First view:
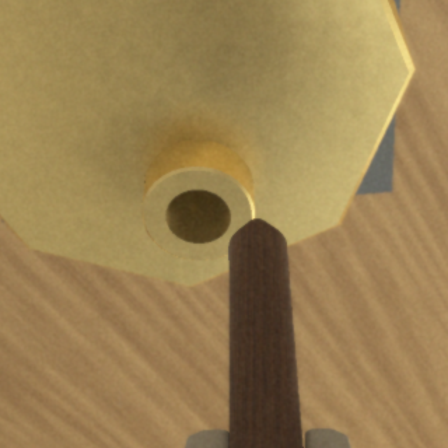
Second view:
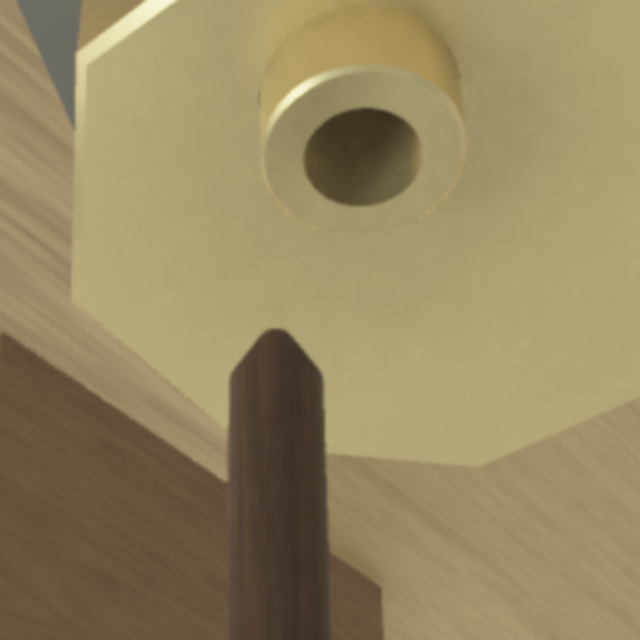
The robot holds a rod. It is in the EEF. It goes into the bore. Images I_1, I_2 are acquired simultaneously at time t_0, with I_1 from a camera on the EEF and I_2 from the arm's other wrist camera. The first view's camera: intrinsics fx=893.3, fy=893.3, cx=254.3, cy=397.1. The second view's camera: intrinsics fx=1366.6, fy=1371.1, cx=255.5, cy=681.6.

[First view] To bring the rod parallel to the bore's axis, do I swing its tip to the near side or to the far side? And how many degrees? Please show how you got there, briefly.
Tip at (257, 227)
30 mm back along its center line: (263, 379)
If it were straight, that would be at (263, 382)
The difference has a component of 3.5 px to the near side
At about 6.03 px/mm, that's 3.5 / 6.03 = 0.6 mm
Its tail end leans asin(0.6 / 30) = 1° that way, so its tip points to the far side
Answer: 1° to the near side

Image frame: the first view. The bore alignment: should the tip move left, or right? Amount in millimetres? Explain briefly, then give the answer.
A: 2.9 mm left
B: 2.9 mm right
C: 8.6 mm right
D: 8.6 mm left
Tip at (257, 227), bore at (198, 217)
Gap along the axis ≈ 12.4 mm
Pushed straight in, it lands at (254, 177)
Its miss has a component of 56.7 px right
Scale that way ≈ 6.63 px/mm
Offset = 56.7 / 6.63 = 8.6 mm
Answer: D

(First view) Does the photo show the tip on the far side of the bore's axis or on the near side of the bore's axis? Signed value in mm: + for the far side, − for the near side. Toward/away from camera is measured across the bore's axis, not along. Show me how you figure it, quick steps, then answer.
The first view: tip at (257, 227), bore at (198, 217)
The second view: tip at (275, 340), bore at (362, 159)
Let g be the gap along the axis, d the offset away from the first view's camera, and s the offset to the right in the first view
s ≈ 8.5 mm
In the first view it looks 1.0 mm out along the axis: 0.58 g + 0.81 d - 0.04 s = 1.0
In the second view it looks 13.8 mm out along the axis: 0.64 g - 0.77 d + 0.04 s = 13.8
Solving: g = 12.4 mm, d = -7.2 mm
Answer: -7.2
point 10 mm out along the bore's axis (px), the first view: (197, 257)
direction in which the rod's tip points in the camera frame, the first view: [-0.02, -0.72, 0.70]
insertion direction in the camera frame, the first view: [-0.02, -0.73, 0.68]
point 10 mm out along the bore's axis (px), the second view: (367, 243)
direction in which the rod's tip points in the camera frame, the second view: [0.00, -0.88, 0.48]
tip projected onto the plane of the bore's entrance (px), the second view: (275, 237)

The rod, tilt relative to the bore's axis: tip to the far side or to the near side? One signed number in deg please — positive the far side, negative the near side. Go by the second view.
-1

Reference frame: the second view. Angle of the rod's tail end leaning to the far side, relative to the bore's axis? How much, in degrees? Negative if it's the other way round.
+1
